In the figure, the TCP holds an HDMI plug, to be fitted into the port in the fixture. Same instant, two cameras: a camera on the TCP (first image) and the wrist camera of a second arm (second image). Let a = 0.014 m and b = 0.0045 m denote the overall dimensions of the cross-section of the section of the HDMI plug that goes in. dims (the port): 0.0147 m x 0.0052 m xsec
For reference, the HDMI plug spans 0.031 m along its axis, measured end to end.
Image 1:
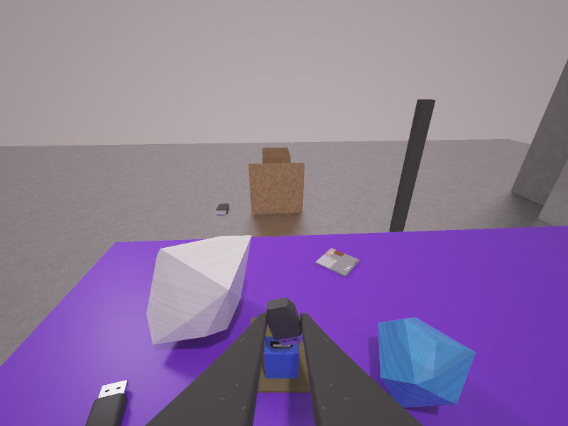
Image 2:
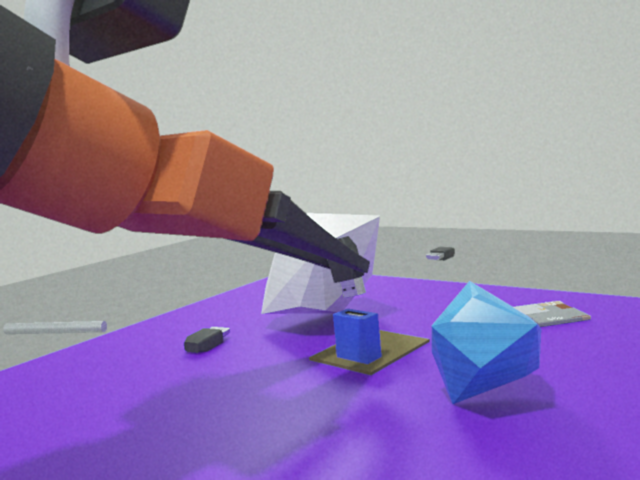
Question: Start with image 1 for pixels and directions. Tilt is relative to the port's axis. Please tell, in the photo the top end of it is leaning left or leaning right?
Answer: left
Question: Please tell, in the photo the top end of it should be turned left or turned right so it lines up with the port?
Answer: right
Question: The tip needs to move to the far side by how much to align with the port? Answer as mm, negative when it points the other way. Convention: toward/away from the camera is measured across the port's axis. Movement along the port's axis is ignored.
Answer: 7.0
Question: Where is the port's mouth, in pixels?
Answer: (281, 344)
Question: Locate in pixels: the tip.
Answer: (291, 341)
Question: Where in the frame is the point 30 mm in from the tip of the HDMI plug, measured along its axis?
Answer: (278, 305)
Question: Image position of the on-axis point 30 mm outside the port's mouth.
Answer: (281, 310)
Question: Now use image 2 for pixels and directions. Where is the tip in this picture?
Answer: (353, 295)
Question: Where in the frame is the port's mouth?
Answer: (355, 313)
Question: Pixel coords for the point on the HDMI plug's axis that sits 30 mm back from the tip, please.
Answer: (338, 241)
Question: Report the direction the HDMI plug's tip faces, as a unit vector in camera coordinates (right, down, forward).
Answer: [0.26, 0.96, -0.01]
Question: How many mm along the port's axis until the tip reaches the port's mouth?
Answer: 12.5 mm
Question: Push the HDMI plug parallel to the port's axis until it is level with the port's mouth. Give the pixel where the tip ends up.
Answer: (355, 318)
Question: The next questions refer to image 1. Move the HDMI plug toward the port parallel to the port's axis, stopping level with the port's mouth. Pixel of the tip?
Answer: (291, 355)
